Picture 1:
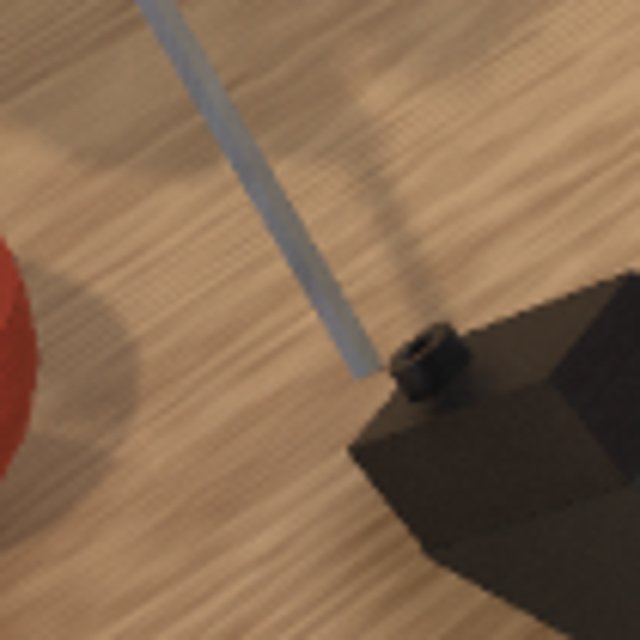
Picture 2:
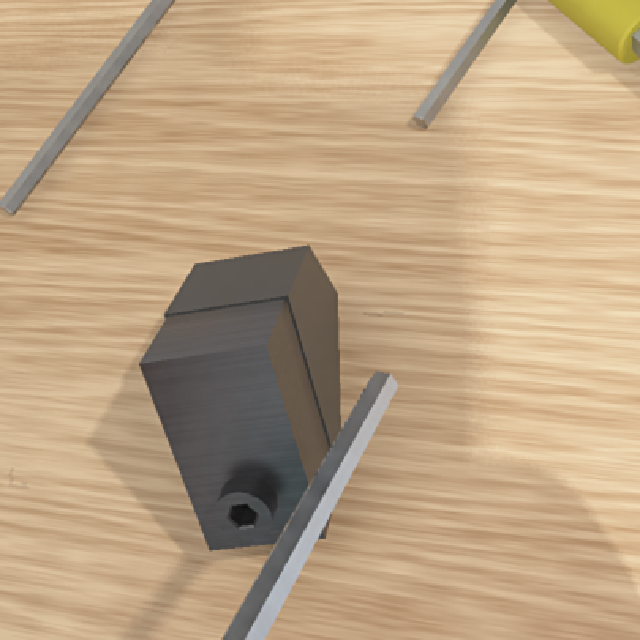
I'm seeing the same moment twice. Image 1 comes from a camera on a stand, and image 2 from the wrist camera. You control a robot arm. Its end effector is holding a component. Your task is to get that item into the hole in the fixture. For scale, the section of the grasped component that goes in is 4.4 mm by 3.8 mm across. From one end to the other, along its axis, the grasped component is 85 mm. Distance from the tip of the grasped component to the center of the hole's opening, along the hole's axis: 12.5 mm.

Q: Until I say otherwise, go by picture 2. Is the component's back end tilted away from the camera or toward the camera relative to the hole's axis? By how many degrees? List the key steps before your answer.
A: Tip at (383, 382)
30 mm back along its center line: (312, 513)
If it were straight, that would be at (355, 510)
The difference has a component of 17.0 px away from the camera
At about 6.68 px/mm, that's 17.0 / 6.68 = 2.5 mm
Its back end leans asin(2.5 / 30) = 5° that way, so its tip points toward the camera
Answer: away, 5°

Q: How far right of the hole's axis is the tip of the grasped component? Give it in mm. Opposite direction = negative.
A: 14.6

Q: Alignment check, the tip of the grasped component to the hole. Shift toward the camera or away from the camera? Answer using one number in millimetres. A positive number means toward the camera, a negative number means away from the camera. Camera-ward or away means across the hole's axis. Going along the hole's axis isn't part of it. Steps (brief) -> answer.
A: Picture 2: tip at (383, 382), hole at (242, 516)
Picture 1: tip at (371, 373), hole at (417, 346)
Let g be the gap along the axis, d the offset away from picture 2's camera, and s the offset to the right in picture 2
s ≈ 14.6 mm
In picture 2 it looks -24.1 mm out along the axis: 0.64 g + 0.77 d - 0.05 s = -24.1
In picture 1 it looks 0.9 mm out along the axis: 0.97 g + 0.26 d - 0.05 s = 0.9
Solving: g = 12.6 mm, d = -40.8 mm
Answer: -40.8

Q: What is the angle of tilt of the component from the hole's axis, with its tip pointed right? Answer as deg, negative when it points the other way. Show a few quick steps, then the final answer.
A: Tip at (383, 382)
30 mm back along its center line: (312, 513)
If it were straight, that would be at (355, 510)
The difference has a component of 39.9 px left
At about 8.47 px/mm, that's 39.9 / 8.47 = 4.7 mm
Its back end leans asin(4.7 / 30) = 9° that way, so its tip points right
Answer: 9
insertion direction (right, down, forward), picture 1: [0.61, 0.74, 0.28]
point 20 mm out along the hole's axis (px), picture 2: (214, 594)
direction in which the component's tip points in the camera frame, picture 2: [0.29, -0.56, 0.78]
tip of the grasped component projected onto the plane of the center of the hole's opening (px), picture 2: (393, 340)
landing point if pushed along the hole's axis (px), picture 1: (435, 455)

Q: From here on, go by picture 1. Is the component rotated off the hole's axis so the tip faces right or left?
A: left

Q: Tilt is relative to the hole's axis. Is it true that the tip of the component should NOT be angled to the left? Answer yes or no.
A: yes
